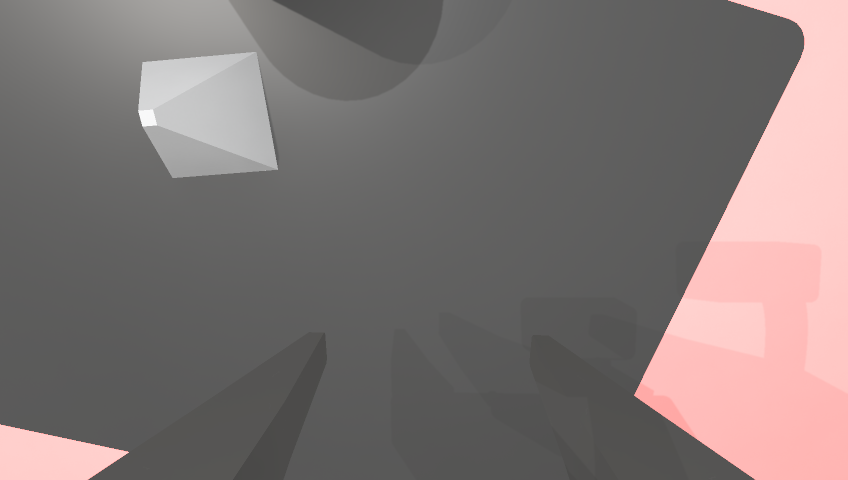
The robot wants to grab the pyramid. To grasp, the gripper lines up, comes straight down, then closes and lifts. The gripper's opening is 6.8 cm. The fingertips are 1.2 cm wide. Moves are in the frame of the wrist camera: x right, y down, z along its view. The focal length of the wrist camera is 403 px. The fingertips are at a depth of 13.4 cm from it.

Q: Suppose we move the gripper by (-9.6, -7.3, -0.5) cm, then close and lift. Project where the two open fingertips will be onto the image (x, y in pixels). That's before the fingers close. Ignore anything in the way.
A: (22, 122) and (233, 124)

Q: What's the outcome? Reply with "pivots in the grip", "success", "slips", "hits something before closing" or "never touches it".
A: never touches it

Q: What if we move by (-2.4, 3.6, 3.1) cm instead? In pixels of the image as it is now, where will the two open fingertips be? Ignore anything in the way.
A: (285, 415) and (451, 417)

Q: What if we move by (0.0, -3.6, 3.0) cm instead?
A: (343, 238) and (511, 239)

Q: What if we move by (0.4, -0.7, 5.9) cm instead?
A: (363, 298) and (505, 300)
